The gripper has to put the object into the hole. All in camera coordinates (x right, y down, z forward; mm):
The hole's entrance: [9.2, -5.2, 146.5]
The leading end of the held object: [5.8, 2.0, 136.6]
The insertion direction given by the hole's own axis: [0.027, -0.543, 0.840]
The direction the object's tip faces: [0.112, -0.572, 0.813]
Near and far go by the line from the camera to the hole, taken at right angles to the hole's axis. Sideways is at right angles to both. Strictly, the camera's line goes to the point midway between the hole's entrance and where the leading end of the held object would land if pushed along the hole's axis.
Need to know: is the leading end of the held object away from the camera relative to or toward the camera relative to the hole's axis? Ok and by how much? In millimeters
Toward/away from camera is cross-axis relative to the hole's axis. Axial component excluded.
0 mm
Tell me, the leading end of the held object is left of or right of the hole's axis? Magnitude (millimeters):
3 mm left
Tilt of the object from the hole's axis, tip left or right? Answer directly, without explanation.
right
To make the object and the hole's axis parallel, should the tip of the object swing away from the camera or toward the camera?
away
